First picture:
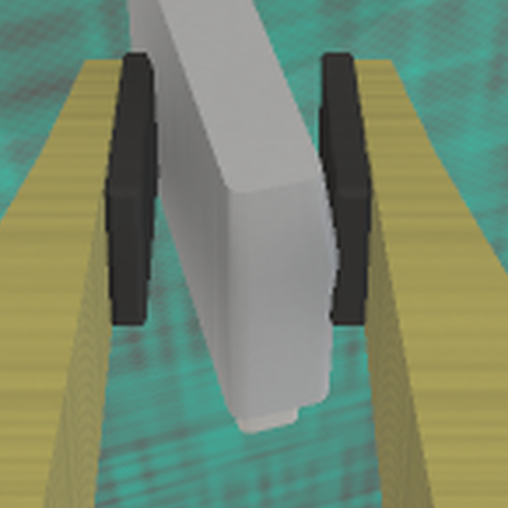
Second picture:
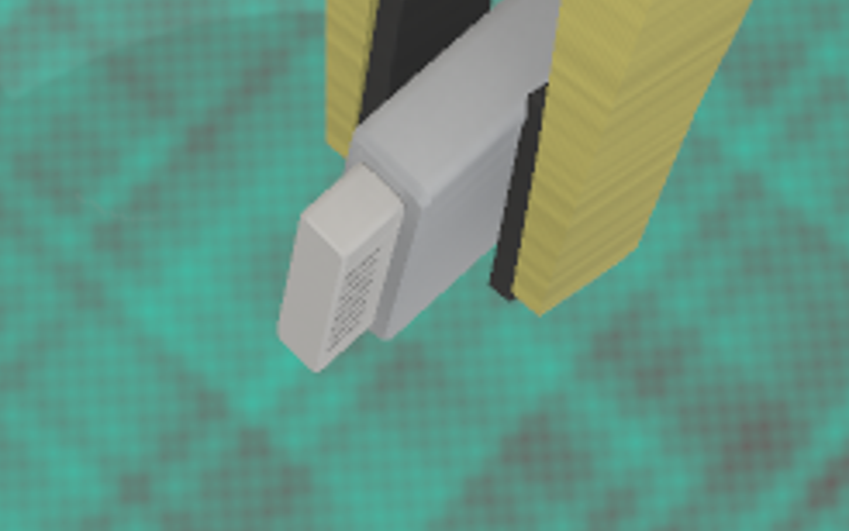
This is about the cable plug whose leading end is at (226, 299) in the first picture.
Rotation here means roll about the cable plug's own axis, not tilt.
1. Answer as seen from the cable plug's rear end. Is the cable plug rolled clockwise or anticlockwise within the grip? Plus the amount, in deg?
16° anticlockwise

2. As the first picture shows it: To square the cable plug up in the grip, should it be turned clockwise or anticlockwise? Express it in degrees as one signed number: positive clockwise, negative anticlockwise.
+16

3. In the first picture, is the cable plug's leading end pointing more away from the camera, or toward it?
away
